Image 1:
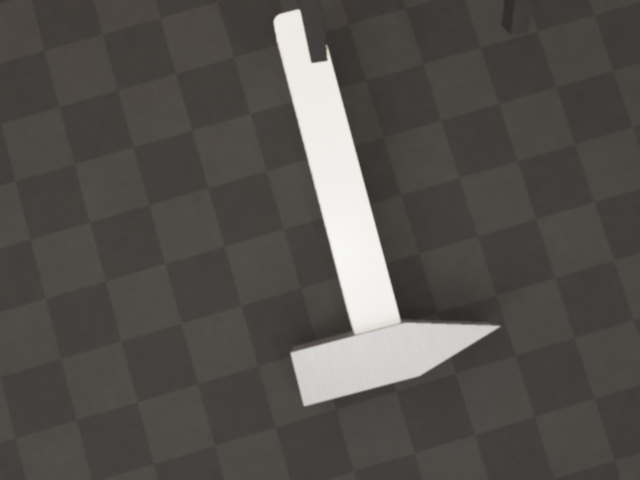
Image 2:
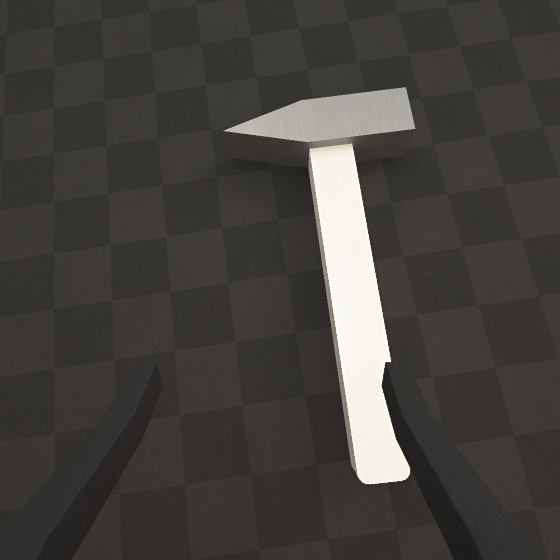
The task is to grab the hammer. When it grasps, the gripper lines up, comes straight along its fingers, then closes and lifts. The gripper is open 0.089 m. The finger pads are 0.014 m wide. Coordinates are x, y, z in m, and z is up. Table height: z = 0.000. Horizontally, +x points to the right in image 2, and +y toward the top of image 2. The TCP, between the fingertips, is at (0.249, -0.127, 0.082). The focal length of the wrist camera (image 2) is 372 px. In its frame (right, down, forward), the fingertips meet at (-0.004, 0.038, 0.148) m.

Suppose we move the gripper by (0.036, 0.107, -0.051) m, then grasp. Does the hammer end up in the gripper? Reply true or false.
false

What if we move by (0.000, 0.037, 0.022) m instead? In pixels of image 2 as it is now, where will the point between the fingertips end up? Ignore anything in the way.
(266, 270)

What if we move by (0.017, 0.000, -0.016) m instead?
(311, 374)

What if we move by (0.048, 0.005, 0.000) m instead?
(390, 361)

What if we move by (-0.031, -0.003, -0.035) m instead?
(210, 379)
